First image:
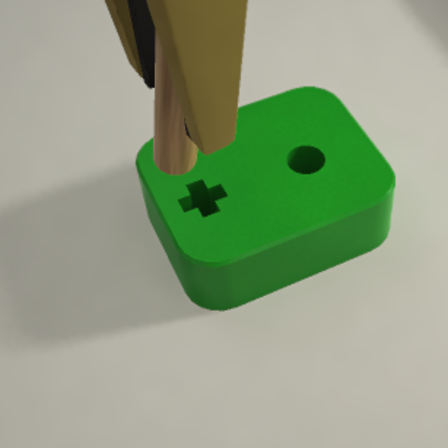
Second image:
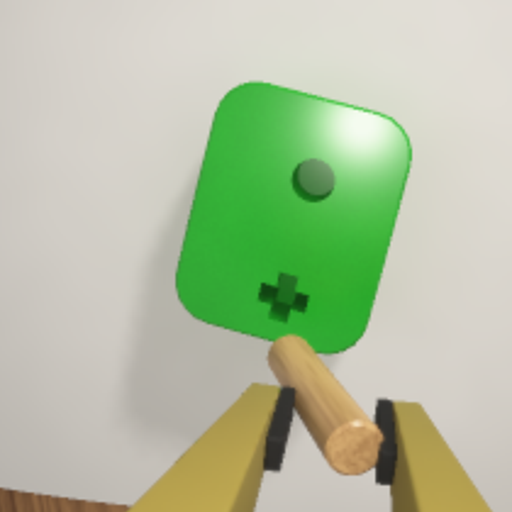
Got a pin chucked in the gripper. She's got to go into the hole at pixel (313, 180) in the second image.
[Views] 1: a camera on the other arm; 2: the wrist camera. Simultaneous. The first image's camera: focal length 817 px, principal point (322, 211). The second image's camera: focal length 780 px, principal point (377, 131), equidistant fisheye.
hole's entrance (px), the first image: (305, 159)
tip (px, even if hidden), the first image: (175, 157)
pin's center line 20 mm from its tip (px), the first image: (178, 105)
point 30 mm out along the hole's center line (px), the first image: (305, 61)
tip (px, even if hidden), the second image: (289, 355)
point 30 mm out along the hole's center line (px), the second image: (302, 193)
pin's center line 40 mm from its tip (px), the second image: (348, 440)
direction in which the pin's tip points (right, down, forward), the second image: [-0.32, -0.03, 0.95]
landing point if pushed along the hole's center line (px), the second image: (297, 328)
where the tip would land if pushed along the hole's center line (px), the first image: (186, 221)
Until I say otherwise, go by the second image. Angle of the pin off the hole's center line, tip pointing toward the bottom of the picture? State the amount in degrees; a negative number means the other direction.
-2
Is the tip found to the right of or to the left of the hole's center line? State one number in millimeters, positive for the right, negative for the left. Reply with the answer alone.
-3.6
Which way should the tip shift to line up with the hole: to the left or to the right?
right
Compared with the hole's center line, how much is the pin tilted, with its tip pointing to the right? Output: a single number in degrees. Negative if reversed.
-17
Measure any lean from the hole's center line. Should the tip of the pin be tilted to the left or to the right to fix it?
The tip should be tilted to the right.
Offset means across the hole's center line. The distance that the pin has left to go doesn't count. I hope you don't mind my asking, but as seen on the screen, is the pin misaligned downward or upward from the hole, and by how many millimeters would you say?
Downward, 32.1 mm
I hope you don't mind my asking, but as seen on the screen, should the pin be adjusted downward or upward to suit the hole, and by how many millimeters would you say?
Upward, 32.1 mm
